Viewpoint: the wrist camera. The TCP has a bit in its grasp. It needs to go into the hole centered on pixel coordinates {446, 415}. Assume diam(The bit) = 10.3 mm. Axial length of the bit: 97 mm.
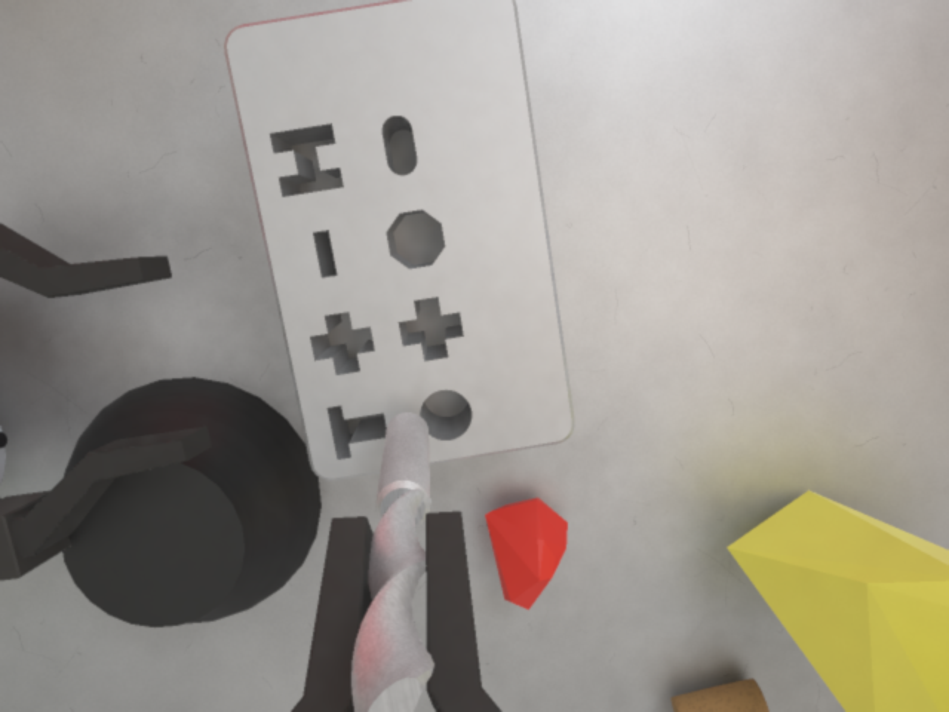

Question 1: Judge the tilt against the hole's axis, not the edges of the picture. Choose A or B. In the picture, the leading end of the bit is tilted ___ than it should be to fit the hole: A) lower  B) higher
B

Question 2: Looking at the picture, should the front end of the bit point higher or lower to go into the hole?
lower

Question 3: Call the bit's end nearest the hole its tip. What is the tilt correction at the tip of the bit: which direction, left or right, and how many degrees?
Right, 2°

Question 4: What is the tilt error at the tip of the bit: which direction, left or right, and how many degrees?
Left, 2°

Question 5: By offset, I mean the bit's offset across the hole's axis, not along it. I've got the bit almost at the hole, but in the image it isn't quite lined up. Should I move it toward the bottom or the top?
top

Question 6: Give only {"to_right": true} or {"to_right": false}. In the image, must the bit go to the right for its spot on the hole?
{"to_right": true}
